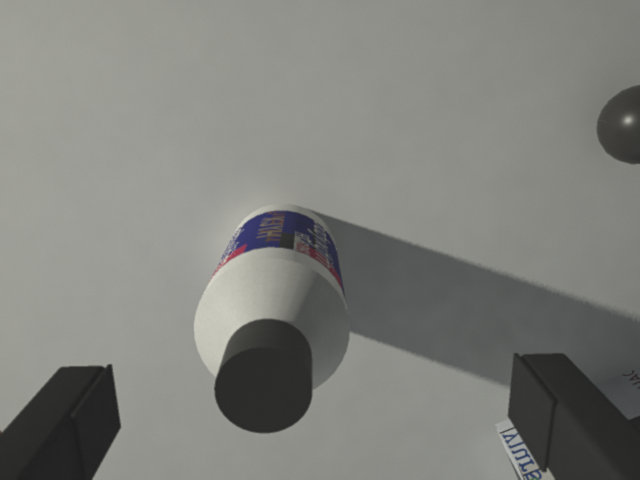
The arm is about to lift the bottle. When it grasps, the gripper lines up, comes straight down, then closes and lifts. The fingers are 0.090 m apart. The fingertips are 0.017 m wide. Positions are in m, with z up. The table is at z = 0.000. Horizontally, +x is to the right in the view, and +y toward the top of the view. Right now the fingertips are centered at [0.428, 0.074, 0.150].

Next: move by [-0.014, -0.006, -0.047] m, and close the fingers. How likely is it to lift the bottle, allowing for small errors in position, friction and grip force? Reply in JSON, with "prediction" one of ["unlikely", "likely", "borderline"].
{"prediction": "borderline"}
